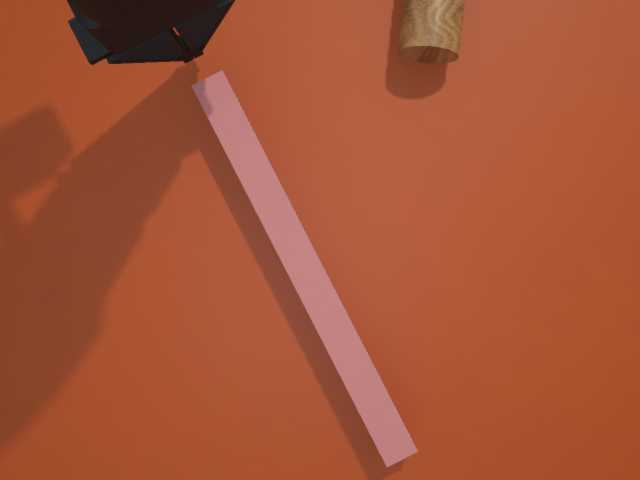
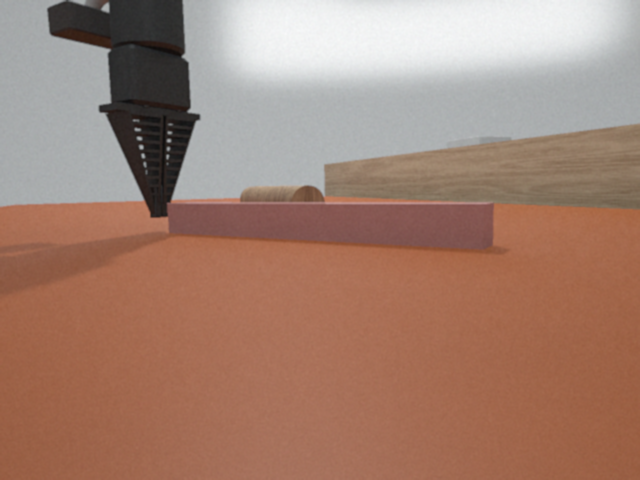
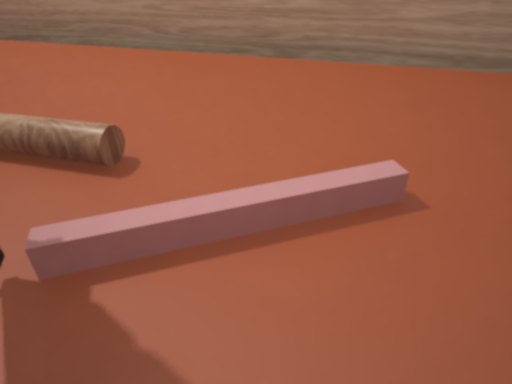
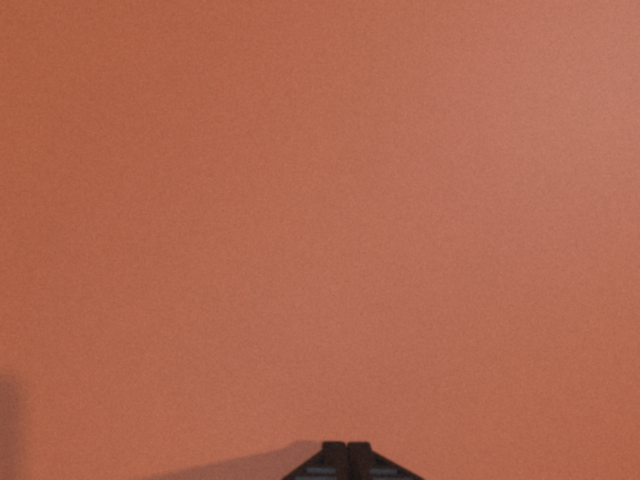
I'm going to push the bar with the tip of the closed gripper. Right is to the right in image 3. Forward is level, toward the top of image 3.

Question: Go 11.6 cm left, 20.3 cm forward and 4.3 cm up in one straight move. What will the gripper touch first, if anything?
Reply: Nothing
